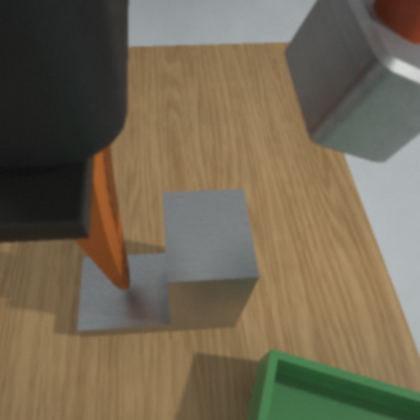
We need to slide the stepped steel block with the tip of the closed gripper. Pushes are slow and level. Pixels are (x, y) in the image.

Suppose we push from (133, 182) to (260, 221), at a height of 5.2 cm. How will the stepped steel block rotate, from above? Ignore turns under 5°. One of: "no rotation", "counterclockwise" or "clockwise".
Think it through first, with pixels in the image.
In the image, it goes mostly right.
The center of mass is at (186, 273). Projected to the push's height, it's at (186, 254).
The push's line passes above the center of mass.
Pushing right, above the center of mass, turns it clockwise.
Answer: clockwise
